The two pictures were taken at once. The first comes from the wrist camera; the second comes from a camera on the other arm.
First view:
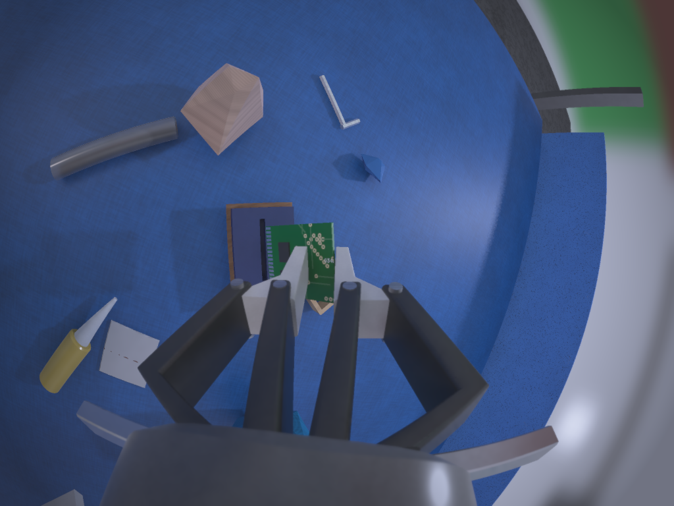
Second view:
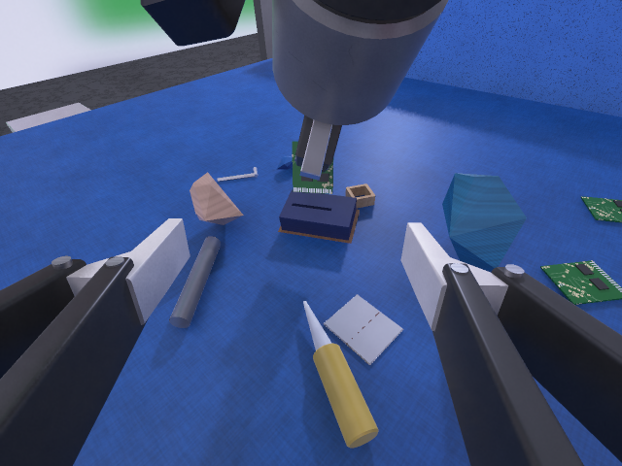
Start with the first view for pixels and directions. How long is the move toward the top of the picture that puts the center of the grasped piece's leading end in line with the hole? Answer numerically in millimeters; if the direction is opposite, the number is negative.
2.4
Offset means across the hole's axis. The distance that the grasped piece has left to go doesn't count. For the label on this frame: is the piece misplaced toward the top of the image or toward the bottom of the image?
Bottom
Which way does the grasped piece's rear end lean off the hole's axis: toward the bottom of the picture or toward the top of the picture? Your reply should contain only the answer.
Up
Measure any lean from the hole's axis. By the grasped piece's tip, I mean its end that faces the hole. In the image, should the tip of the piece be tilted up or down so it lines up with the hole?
up
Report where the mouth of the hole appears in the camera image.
(263, 250)
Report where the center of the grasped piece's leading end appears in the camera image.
(268, 259)
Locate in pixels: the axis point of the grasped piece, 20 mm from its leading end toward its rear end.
(296, 261)
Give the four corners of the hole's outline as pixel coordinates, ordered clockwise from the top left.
(259, 218), (265, 218), (267, 280), (262, 281)
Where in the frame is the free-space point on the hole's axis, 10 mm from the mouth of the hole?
(266, 253)
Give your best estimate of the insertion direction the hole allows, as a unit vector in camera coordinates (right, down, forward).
[-0.41, -0.17, 0.89]
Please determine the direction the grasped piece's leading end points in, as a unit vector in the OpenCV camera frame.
[-0.82, -0.03, 0.57]
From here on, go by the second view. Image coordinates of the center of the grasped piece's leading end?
(312, 192)
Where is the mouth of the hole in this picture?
(311, 206)
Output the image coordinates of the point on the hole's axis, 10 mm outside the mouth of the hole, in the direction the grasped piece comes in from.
(310, 198)
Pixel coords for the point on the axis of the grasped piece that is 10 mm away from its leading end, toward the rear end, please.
(312, 181)
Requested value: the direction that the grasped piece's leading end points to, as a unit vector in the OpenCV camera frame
[0.00, 0.95, 0.31]
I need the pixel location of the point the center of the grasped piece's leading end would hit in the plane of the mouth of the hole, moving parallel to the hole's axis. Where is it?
(314, 207)
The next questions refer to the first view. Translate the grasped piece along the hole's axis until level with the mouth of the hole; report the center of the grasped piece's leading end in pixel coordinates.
(263, 254)
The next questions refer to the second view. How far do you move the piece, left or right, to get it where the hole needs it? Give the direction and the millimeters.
2.3 mm left
